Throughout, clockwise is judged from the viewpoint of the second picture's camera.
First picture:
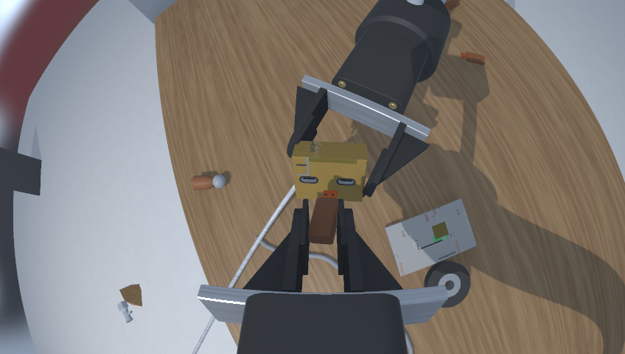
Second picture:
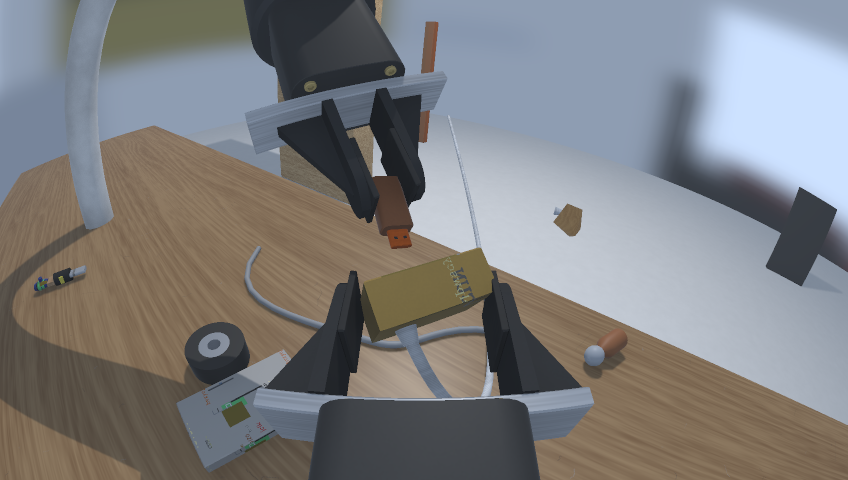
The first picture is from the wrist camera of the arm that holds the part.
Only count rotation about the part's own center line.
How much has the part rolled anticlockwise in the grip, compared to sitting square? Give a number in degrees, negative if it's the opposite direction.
-11.6
